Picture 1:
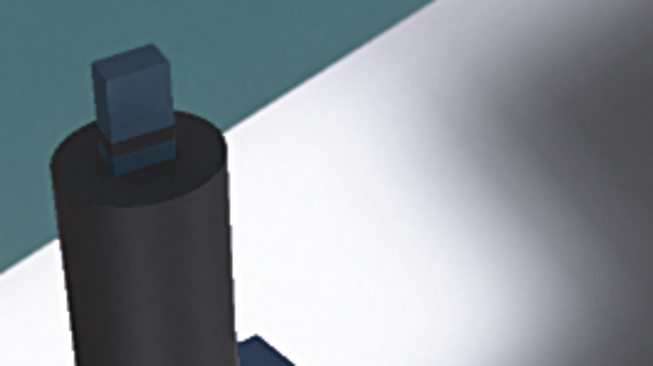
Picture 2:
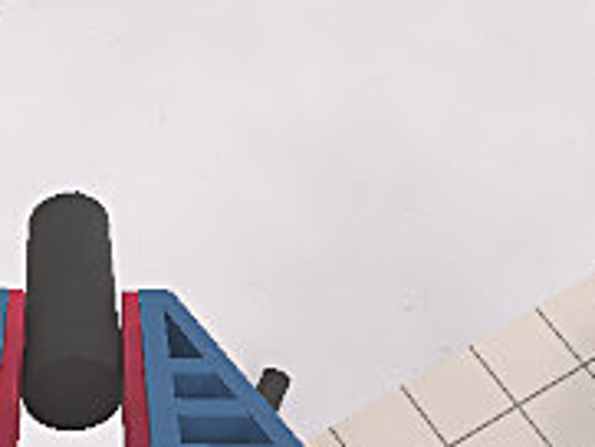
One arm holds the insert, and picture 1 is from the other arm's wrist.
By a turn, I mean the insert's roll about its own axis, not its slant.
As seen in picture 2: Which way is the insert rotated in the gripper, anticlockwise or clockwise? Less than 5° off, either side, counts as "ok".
Anticlockwise
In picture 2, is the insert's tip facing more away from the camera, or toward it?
Away
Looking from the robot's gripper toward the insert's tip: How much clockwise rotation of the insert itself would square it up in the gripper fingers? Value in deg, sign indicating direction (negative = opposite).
13.2
